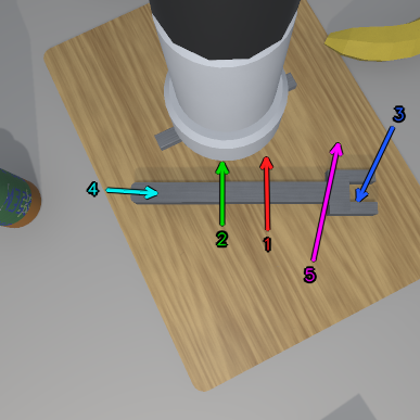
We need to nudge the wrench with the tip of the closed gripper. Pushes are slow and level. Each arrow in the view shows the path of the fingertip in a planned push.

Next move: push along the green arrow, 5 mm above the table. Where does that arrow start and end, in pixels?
From [222, 224] to [222, 163]

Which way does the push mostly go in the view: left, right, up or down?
up

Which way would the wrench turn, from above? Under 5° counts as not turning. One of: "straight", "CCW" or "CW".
CW
